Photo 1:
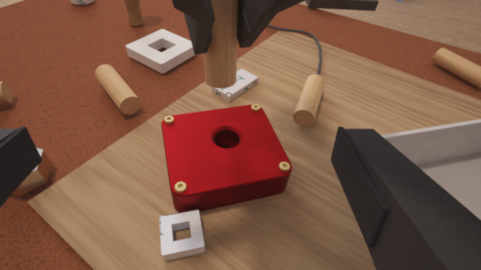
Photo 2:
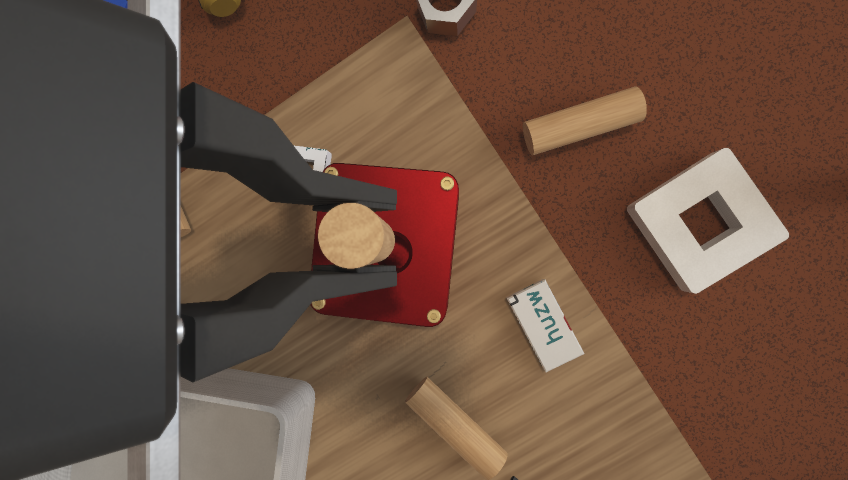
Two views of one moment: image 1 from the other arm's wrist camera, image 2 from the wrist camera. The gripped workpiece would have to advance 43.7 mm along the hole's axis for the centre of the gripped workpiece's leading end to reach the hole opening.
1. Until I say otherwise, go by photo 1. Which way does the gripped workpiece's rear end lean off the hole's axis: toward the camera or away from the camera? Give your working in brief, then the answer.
If it were straight, the gripped workpiece would be seen about 55° from end-on
It's seen about 60° from end-on
Its rear end leans 60 - 55 = 5° away from the camera, so its tip points toward the camera
Answer: Away

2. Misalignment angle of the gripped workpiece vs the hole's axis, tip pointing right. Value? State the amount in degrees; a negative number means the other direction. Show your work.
Tip at (220, 80)
30 mm back along its center line: (219, 21)
If it were straight, that would be at (222, 23)
The difference has a component of 2.6 px left
At about 2.26 px/mm, that's 2.6 / 2.26 = 1.2 mm
Its rear end leans asin(1.2 / 30) = 2° that way, so its tip points right
Answer: 2
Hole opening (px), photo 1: (227, 136)
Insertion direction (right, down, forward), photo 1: [-0.06, 0.69, 0.72]
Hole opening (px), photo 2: (391, 252)
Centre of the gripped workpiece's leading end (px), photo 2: (372, 240)
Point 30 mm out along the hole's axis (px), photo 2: (378, 253)
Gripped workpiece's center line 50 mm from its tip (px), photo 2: (351, 235)
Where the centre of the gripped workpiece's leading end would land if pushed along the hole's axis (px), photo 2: (392, 242)
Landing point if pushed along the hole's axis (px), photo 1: (219, 137)
